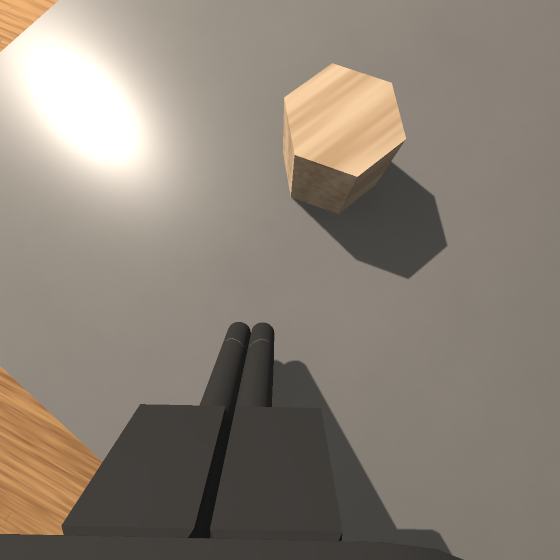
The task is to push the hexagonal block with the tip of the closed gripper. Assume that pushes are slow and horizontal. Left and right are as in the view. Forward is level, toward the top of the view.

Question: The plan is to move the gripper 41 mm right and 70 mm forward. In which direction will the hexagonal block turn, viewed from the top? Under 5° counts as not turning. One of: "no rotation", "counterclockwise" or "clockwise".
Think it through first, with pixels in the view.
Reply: The push goes from (251, 345) to (354, 169).
In the view, it goes mostly up.
The center of mass is at (335, 146). Projected to the push's height, it's at (333, 153).
The push's line passes right of the center of mass.
Pushing up, right of the center of mass, turns it counterclockwise.
Answer: counterclockwise

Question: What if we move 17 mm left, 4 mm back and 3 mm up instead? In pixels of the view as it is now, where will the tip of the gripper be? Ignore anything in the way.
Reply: (202, 357)
